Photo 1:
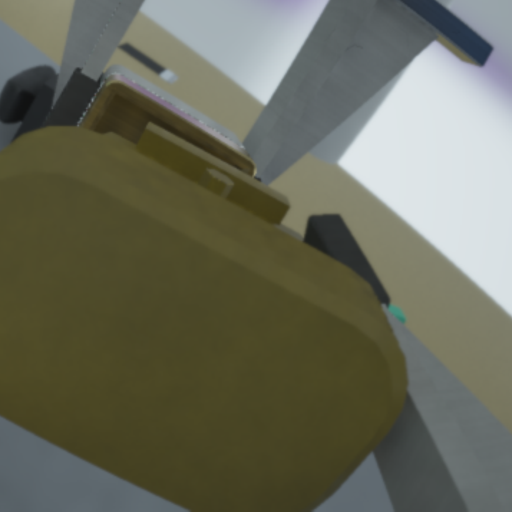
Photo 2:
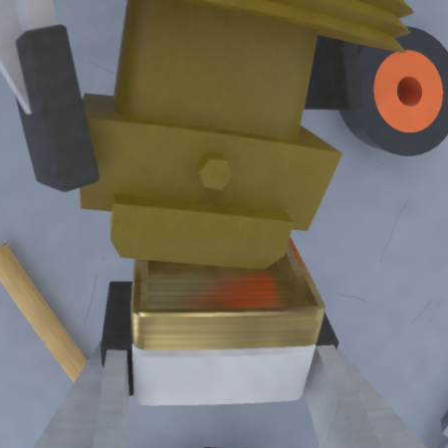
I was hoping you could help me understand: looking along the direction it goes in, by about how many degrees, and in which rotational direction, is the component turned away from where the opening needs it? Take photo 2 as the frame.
4° counterclockwise
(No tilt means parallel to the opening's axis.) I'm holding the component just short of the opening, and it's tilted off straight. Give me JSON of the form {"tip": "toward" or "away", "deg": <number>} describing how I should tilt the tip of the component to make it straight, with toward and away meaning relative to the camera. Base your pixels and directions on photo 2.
{"tip": "away", "deg": 3}
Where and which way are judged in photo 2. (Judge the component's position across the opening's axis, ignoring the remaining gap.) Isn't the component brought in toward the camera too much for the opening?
Yes
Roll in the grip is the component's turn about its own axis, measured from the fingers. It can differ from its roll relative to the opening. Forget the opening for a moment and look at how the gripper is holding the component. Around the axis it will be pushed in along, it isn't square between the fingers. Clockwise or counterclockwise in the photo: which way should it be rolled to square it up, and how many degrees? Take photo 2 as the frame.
counterclockwise, 27 degrees
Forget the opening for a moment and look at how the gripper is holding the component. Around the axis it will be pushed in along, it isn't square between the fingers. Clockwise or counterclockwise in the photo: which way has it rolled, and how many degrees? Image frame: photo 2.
clockwise, 27 degrees
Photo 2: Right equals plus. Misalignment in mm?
-7.1 mm
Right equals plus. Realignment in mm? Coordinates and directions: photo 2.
7.1 mm
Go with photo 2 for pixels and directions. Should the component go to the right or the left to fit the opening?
It should go to the right.
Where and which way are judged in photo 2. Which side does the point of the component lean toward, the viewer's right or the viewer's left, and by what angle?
The viewer's left, 7°
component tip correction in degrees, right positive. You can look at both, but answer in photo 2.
7
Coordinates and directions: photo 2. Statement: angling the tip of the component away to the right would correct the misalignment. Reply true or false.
true
